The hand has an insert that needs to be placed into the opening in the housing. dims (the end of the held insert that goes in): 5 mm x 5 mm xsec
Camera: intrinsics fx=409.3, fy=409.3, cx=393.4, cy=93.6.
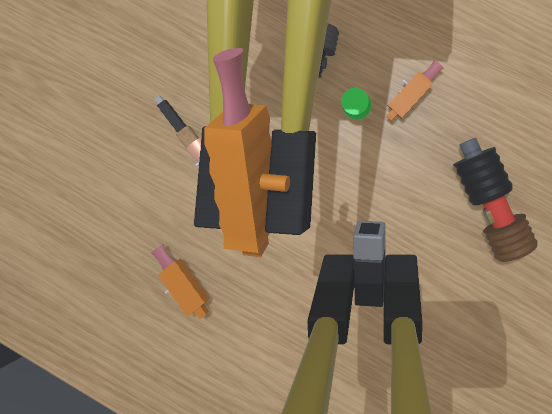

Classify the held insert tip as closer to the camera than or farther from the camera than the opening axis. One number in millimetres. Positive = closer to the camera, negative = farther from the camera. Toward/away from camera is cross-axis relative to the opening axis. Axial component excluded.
5
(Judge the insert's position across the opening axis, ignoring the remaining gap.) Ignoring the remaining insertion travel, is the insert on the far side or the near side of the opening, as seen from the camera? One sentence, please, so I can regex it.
It is on the near side.
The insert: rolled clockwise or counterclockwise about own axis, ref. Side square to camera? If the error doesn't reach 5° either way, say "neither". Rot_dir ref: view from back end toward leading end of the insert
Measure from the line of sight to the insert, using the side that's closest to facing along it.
clockwise
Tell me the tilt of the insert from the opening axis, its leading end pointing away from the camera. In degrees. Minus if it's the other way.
9.4
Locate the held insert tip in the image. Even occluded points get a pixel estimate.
(256, 249)
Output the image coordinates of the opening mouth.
(369, 228)
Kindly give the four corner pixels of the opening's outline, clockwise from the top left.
(361, 222), (380, 223), (378, 234), (358, 233)
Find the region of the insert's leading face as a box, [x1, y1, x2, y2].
[242, 241, 268, 257]
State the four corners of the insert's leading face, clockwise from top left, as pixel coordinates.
(251, 241), (268, 243), (261, 257), (242, 255)
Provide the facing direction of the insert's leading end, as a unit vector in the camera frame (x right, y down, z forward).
[-0.02, 0.92, 0.40]
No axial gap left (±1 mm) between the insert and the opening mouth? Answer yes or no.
yes
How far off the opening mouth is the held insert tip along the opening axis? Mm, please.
1 mm
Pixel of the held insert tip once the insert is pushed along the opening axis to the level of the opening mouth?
(256, 251)
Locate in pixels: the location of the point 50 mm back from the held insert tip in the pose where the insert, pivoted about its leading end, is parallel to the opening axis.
(239, 63)
